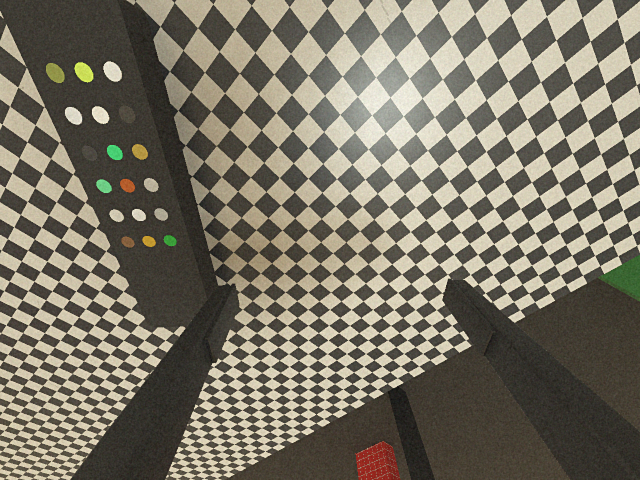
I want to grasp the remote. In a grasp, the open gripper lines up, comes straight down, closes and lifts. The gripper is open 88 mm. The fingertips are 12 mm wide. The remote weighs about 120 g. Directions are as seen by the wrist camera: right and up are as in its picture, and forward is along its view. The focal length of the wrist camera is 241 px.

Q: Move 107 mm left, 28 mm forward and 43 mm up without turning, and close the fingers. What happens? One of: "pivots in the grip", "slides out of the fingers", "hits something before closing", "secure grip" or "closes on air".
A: secure grip

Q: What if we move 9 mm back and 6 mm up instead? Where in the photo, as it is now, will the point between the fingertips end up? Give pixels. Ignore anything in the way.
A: [343, 281]

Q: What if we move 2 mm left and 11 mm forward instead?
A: [335, 286]

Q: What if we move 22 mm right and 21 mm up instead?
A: [393, 242]

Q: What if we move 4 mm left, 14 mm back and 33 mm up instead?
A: [335, 210]

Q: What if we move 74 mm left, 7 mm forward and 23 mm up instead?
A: [176, 238]

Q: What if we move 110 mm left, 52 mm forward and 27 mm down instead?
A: [162, 316]
